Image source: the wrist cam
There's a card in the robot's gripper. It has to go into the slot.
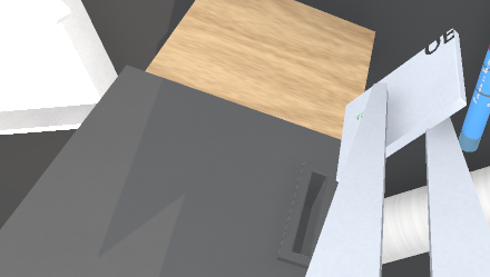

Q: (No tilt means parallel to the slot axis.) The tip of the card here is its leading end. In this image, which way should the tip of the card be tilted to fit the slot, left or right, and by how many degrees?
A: Right, 25 degrees
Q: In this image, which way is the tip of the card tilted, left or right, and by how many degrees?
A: Left, 25 degrees
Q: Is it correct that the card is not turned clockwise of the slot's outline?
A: Yes
